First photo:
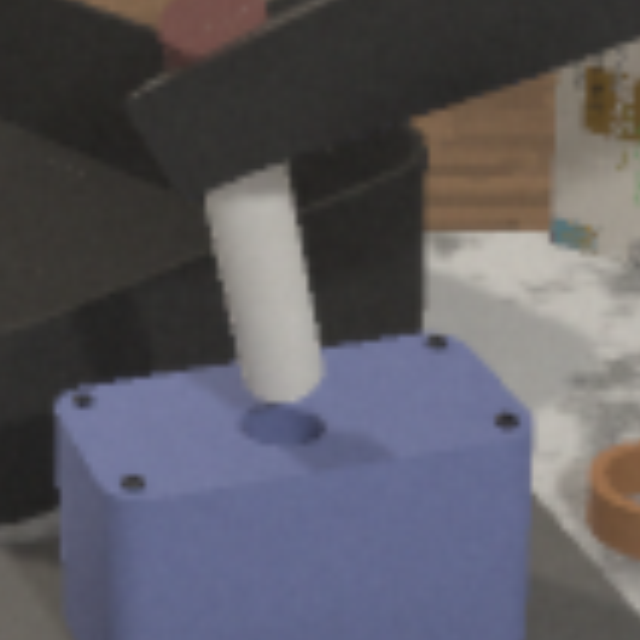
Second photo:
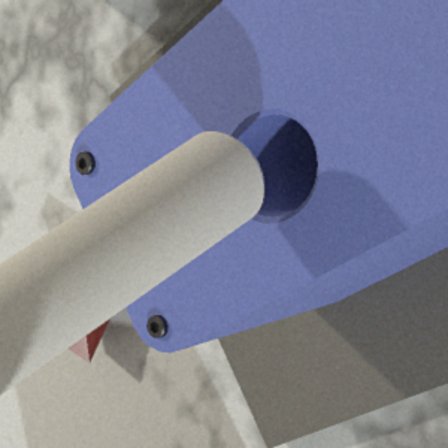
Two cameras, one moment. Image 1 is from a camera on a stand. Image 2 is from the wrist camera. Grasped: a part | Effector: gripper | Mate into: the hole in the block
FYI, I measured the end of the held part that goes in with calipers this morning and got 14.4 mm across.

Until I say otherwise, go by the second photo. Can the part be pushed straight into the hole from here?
No. Tilt the part's tail end 19 degrees up in the image and 8 degrees towards the camera, pivoting on its tip. Then push it straight in.
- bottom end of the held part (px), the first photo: (283,376)
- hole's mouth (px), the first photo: (284,423)
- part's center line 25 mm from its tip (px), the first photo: (264,277)
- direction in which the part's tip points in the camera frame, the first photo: [0.23, 0.71, 0.67]
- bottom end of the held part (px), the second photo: (226,174)
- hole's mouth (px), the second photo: (268,167)
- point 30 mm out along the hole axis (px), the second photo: (127,194)
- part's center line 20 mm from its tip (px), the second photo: (128,241)
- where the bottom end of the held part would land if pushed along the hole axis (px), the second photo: (268,166)
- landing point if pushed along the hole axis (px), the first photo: (284,423)
